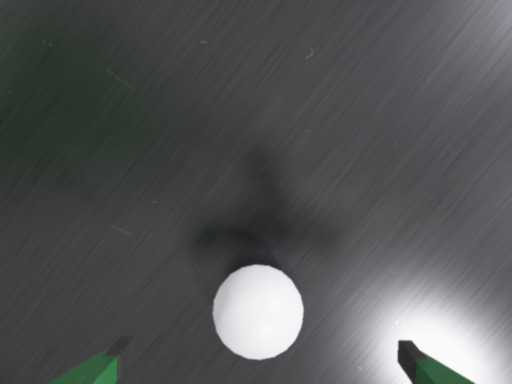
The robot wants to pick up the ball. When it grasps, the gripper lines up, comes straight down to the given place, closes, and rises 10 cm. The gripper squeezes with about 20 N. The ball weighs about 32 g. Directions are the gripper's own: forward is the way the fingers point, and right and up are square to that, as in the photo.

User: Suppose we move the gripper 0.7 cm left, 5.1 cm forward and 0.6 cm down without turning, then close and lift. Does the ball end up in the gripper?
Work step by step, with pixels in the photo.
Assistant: Open fingertips: (155, 310) and (346, 312)
Their height above the table: 2.8 cm
Way in: clear.
The fingers overlap it by 1.9 cm from their tips.
Width at the pads: 4.4 cm
Once gripped, the pads press on it about 10° from head-on.
Weight: about 32 g
Center of mass: (257, 310), 0.1 cm horizontally from the middle of where it's gripped
The pads can hold that.
Answer: Yes
